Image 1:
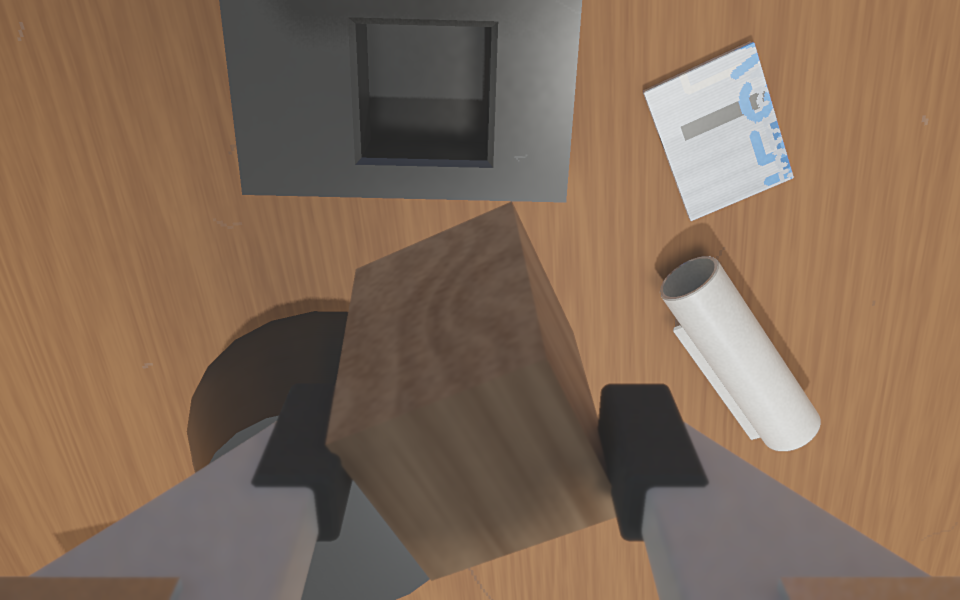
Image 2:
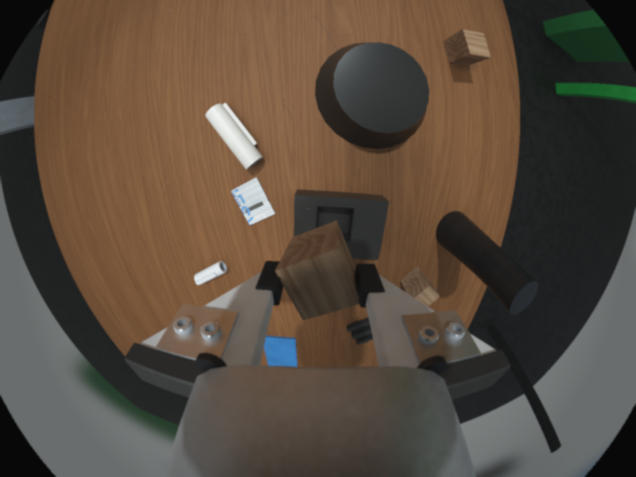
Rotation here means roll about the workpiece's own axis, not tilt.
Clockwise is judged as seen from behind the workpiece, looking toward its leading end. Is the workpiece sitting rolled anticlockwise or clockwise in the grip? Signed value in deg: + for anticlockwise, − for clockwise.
24.3

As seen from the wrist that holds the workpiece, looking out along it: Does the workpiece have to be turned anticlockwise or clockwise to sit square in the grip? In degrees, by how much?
24.3° clockwise

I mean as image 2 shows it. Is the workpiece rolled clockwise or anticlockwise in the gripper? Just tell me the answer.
Anticlockwise
